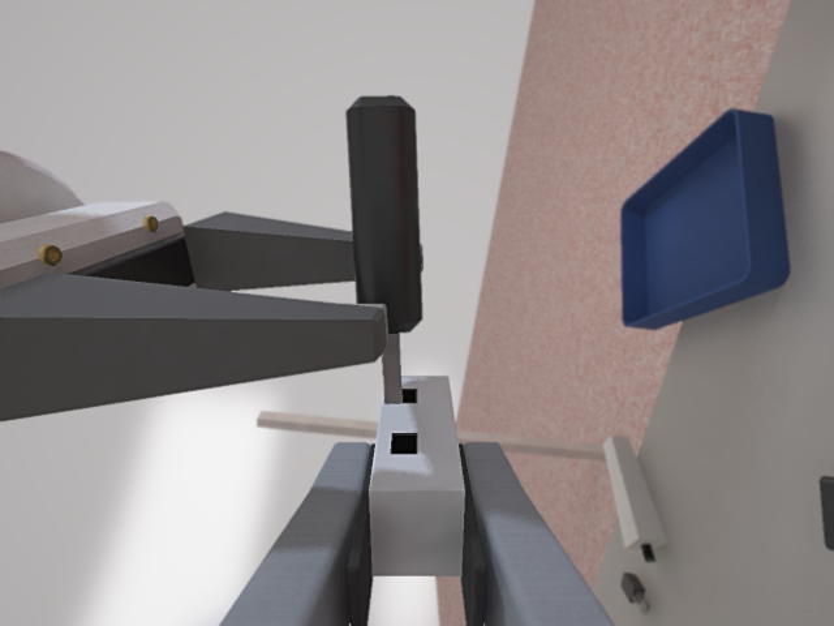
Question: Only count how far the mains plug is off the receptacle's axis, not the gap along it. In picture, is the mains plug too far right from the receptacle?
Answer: No
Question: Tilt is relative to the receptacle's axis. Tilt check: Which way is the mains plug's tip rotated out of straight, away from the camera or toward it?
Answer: The tip is rotated 10° toward the camera.
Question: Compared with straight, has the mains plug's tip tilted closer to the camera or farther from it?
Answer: Closer to the camera.
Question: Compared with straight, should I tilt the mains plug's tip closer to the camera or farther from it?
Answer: Farther from the camera.
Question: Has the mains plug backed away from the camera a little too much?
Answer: Yes
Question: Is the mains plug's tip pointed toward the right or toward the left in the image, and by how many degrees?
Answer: Toward the right, 2°
